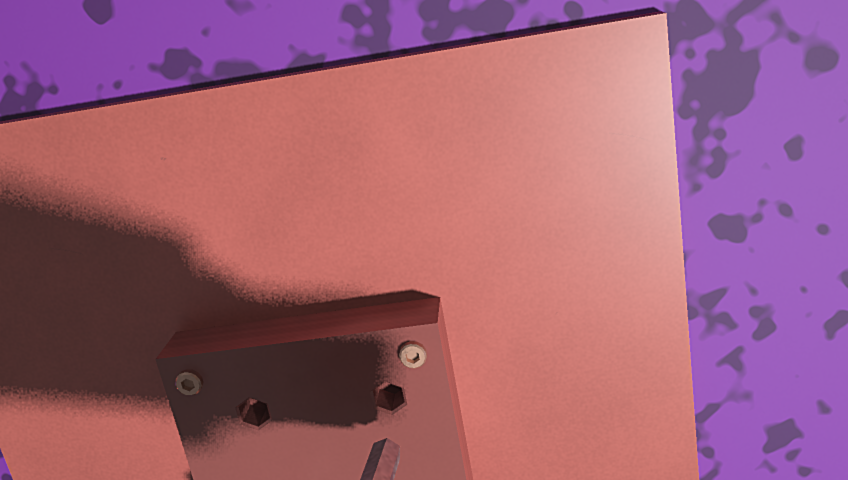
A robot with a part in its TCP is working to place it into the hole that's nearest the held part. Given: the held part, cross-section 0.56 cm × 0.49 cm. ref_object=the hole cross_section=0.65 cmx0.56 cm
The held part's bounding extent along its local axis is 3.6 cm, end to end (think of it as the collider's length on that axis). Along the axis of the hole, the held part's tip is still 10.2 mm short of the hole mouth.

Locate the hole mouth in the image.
[388, 397]

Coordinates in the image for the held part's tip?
[387, 450]

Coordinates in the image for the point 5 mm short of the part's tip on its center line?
[381, 466]

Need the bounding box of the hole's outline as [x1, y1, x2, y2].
[372, 383, 404, 411]

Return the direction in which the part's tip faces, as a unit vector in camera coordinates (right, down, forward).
[0.14, -0.32, 0.94]

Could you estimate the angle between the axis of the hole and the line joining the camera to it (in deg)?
32

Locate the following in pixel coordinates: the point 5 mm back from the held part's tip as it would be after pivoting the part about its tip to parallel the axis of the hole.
[384, 467]

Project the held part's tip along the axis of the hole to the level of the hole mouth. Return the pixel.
[392, 419]

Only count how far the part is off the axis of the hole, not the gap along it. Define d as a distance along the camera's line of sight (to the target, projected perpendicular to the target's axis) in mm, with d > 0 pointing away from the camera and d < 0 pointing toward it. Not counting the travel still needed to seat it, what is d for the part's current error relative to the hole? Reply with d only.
4.4

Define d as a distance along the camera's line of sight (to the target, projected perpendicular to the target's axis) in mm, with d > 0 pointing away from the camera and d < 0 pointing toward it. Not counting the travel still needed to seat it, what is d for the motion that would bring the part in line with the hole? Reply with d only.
-4.4

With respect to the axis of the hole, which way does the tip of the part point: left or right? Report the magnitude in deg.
5 degrees right

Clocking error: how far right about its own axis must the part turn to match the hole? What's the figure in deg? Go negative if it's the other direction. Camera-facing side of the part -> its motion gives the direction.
-12

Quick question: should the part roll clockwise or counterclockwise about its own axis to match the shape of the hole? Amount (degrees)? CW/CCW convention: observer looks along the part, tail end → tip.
12 degrees counterclockwise

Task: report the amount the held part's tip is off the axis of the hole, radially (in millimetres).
4.7
